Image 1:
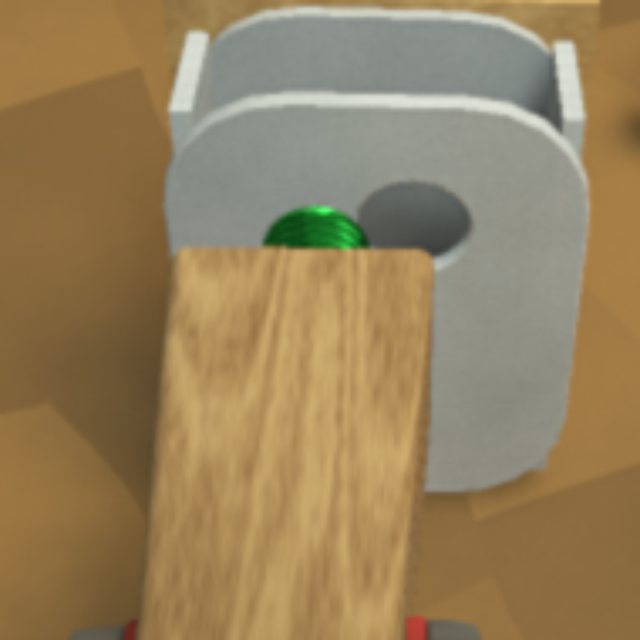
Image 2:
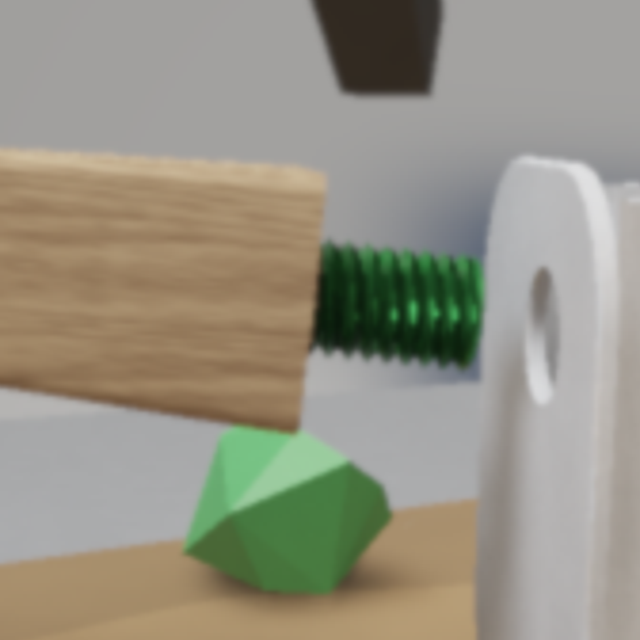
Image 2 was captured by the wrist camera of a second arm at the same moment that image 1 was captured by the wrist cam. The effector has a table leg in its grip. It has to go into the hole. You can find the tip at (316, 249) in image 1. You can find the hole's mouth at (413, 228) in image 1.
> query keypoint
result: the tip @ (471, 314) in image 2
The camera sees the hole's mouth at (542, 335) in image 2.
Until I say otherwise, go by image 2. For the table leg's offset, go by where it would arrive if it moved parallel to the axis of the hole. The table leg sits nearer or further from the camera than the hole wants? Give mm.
Further, 13.6 mm.
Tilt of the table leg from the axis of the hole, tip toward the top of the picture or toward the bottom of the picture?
Down
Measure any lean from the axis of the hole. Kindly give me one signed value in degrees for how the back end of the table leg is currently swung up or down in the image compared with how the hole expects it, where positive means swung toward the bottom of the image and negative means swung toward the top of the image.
-5°
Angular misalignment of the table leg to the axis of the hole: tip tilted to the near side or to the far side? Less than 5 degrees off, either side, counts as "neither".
neither
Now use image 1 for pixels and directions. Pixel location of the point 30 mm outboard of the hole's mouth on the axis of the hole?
(411, 371)
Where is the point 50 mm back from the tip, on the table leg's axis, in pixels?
(293, 497)
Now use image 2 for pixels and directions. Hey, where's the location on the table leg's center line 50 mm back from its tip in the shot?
(80, 271)
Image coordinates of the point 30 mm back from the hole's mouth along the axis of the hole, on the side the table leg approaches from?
(304, 331)
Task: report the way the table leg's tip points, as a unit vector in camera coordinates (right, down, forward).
[0.93, 0.08, 0.35]
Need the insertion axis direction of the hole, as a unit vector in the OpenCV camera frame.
[0.95, 0.00, 0.32]
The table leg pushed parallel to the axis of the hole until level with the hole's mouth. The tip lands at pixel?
(518, 315)
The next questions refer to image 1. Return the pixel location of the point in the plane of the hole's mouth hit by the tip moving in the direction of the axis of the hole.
(319, 221)
